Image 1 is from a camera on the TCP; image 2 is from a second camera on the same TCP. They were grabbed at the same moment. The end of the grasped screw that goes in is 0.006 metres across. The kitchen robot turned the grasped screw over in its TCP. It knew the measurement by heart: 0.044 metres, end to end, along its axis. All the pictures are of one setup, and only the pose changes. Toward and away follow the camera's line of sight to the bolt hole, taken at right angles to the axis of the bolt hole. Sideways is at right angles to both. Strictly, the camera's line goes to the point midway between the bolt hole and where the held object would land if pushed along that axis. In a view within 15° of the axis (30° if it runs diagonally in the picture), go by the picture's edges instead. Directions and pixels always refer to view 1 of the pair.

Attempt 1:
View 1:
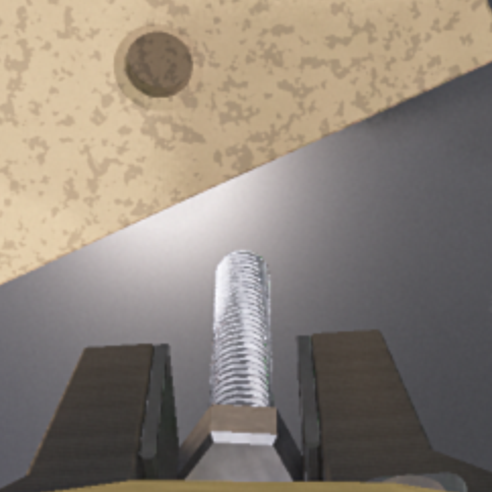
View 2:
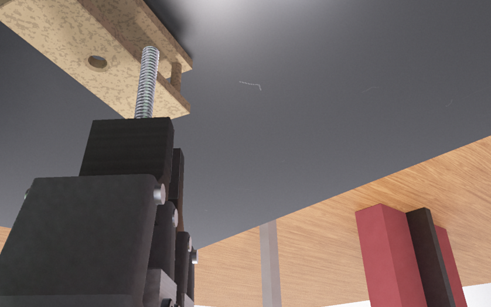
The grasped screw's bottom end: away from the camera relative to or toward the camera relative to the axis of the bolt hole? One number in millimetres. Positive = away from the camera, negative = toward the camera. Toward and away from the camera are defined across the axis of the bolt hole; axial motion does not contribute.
22
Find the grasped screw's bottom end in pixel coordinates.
(242, 272)

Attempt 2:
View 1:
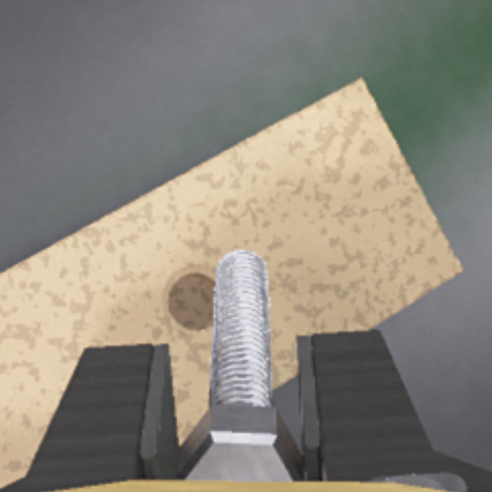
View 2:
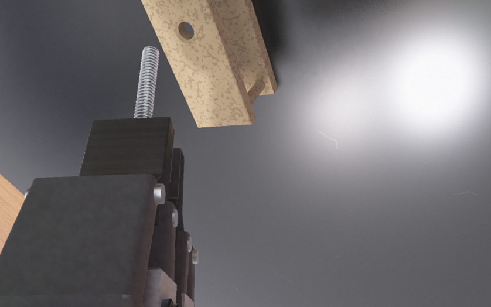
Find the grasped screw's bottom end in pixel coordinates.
(241, 272)

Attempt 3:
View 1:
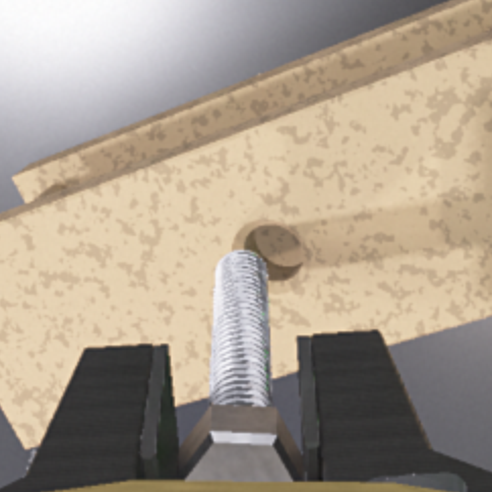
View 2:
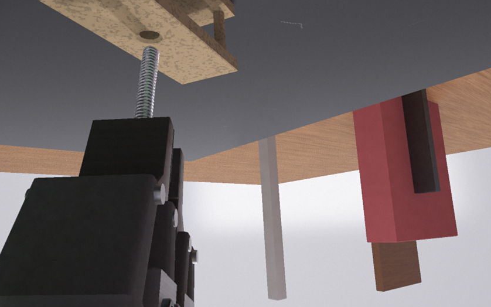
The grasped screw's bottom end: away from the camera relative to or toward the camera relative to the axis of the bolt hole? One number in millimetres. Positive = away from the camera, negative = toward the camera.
1
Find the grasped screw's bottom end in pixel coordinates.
(241, 272)

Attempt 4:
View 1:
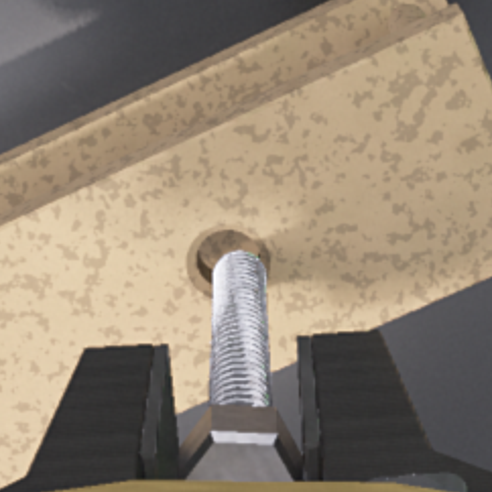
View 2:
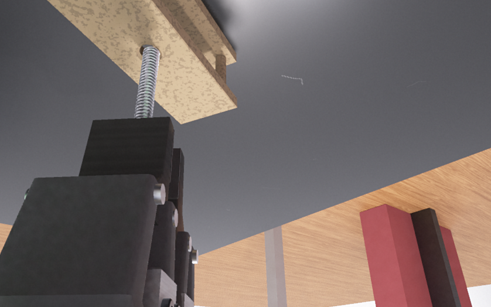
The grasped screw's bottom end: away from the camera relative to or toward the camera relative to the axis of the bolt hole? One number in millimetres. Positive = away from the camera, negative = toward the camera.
1
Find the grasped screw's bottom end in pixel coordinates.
(239, 273)

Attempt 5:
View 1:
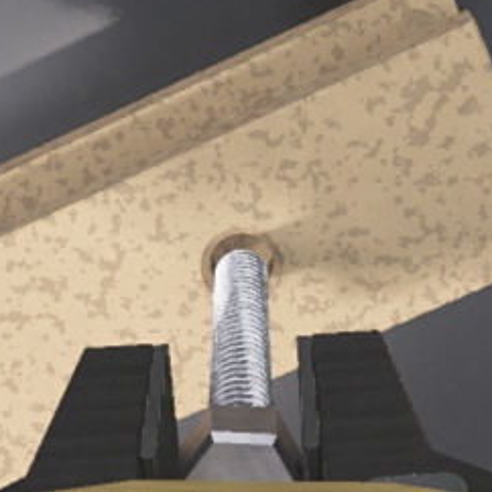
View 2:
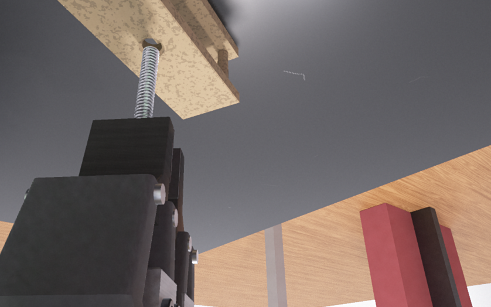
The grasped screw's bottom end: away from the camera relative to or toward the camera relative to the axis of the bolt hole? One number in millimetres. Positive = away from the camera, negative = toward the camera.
0
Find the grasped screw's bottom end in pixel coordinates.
(241, 272)
